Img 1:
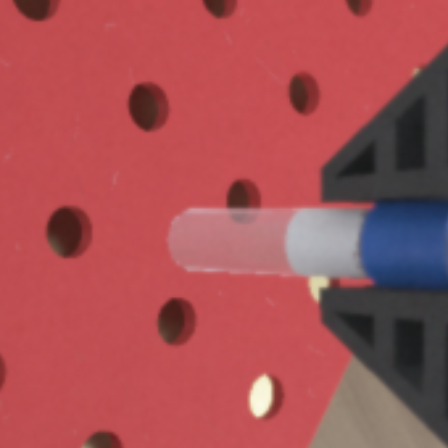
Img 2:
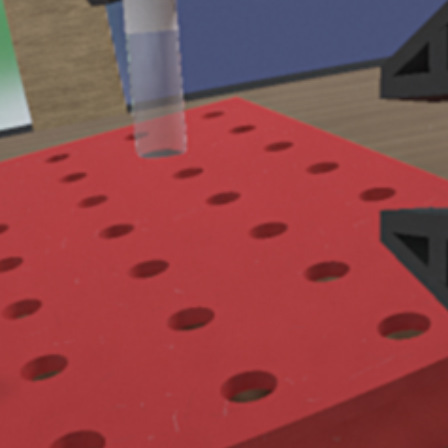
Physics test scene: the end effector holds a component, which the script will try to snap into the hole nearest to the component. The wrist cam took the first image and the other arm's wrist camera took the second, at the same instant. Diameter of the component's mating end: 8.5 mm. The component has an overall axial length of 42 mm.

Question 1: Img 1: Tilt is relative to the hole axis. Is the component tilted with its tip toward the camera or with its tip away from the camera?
It's tilted 10° with its tip toward the camera.
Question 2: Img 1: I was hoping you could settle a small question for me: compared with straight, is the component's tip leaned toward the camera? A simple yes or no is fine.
Yes
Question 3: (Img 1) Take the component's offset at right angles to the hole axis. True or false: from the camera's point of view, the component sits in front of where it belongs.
False
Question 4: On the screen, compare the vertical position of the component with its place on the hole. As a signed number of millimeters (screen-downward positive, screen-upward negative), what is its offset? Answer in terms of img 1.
+1.4 mm
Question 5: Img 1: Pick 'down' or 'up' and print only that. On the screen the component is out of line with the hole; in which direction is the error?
down
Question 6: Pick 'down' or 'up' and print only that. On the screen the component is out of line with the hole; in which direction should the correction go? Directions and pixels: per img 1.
up
